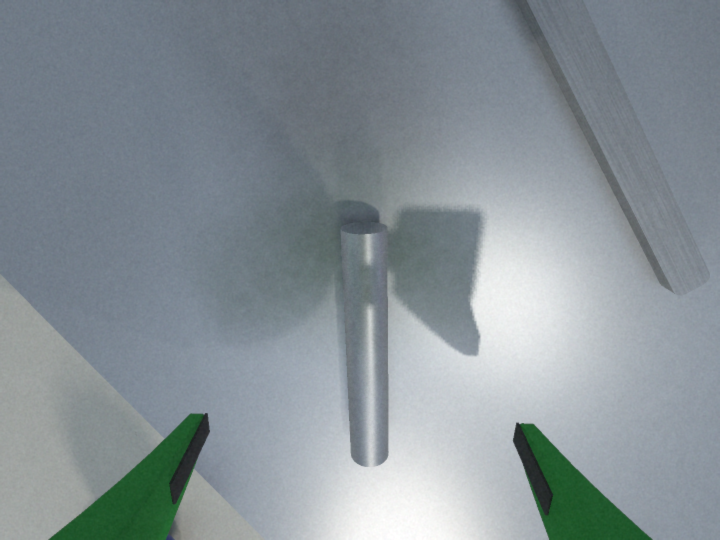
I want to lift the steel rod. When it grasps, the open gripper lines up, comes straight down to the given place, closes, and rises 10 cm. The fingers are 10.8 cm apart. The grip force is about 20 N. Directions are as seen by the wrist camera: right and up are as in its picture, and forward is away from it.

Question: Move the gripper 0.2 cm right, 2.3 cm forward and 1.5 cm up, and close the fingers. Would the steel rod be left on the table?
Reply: No.

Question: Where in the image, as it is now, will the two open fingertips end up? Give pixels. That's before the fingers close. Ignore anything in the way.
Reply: (232, 366) and (498, 374)

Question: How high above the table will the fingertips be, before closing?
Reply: 0.7 cm
